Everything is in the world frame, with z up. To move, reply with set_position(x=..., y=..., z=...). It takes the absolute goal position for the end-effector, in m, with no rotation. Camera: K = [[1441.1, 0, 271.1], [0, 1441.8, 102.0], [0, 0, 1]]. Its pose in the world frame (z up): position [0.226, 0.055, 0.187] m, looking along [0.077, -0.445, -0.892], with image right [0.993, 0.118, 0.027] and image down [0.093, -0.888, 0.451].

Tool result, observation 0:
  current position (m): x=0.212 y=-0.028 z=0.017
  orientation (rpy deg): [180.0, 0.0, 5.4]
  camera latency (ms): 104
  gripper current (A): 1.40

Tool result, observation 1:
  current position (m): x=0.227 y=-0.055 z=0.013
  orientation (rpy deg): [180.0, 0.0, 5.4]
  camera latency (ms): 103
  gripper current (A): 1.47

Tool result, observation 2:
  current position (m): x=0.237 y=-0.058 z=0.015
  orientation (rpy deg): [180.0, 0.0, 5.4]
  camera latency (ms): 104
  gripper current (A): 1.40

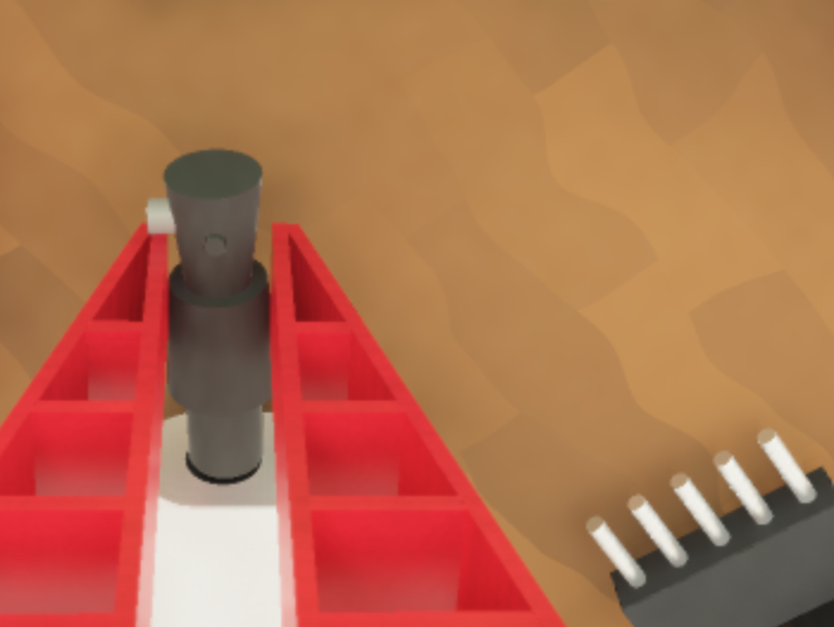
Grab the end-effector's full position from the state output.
x=0.237 y=-0.058 z=0.015
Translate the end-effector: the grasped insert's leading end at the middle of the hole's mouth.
set_position(x=0.237, y=-0.062, z=0.011)
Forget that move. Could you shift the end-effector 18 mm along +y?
set_position(x=0.237, y=-0.040, z=0.015)
